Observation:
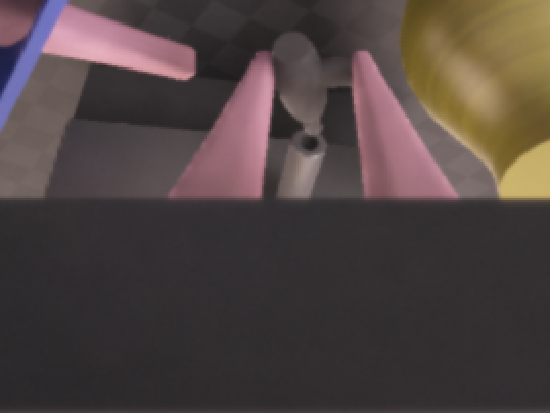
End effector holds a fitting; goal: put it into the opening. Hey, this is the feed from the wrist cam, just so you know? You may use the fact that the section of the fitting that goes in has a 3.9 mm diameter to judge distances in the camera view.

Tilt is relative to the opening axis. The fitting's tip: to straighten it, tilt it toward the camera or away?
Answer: Toward, by 14°.
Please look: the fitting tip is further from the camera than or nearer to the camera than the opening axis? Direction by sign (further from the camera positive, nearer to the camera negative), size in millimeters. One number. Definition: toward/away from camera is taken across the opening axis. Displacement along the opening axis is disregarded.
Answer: 0
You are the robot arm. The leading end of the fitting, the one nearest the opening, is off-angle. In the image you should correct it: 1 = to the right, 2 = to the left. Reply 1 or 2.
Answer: 2
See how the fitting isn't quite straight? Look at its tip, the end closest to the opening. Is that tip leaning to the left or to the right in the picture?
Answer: Right
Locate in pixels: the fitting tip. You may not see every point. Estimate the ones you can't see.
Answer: (313, 127)
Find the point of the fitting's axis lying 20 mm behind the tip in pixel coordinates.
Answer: (301, 83)
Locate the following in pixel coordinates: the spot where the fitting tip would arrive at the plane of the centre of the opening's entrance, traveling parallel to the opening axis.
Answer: (309, 141)
